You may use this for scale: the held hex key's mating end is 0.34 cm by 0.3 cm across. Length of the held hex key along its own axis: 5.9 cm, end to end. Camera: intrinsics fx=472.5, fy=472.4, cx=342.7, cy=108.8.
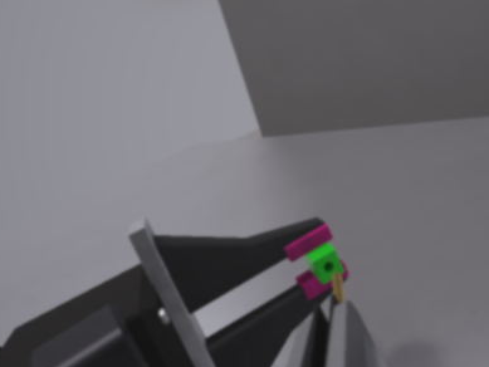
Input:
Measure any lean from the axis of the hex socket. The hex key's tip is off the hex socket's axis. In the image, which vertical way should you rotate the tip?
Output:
Down
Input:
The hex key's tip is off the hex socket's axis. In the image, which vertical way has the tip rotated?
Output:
Up
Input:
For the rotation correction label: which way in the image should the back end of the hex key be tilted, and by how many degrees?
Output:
Right, 16°
